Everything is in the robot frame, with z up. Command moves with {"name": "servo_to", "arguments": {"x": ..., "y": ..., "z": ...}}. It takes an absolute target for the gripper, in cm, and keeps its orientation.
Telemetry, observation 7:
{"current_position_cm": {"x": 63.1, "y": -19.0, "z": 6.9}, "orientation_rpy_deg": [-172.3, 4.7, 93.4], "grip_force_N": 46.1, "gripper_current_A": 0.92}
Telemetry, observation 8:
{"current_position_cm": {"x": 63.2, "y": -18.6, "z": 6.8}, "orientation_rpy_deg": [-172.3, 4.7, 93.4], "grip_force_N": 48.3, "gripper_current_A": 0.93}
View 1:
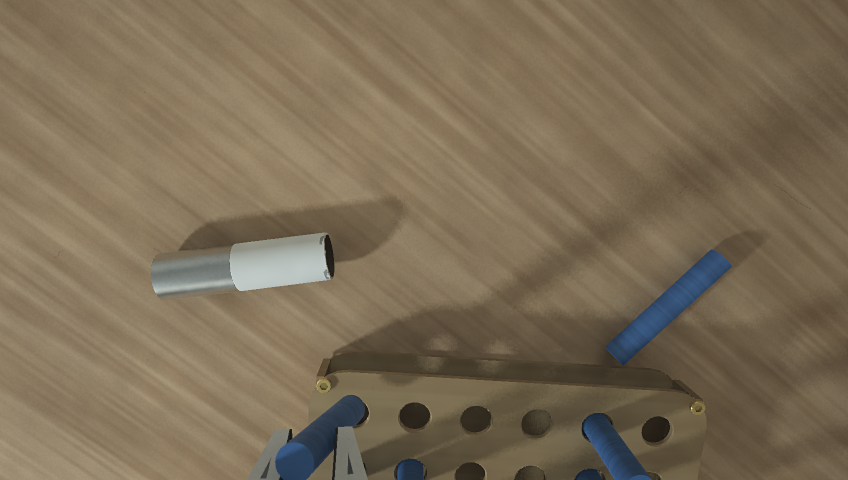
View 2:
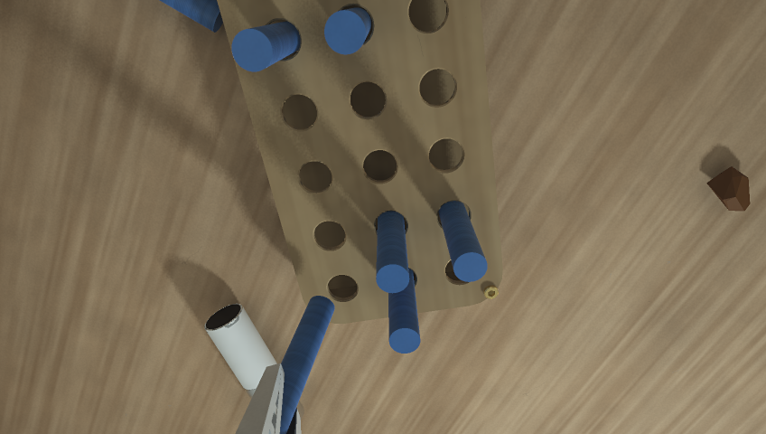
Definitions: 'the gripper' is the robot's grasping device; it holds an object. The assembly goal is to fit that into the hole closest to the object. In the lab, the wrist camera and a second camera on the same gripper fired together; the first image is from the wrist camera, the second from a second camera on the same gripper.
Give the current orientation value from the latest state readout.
[-172.3, 4.7, 93.4]

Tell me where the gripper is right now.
{"x": 63.2, "y": -18.6, "z": 6.8}

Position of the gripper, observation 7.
{"x": 63.1, "y": -19.0, "z": 6.9}
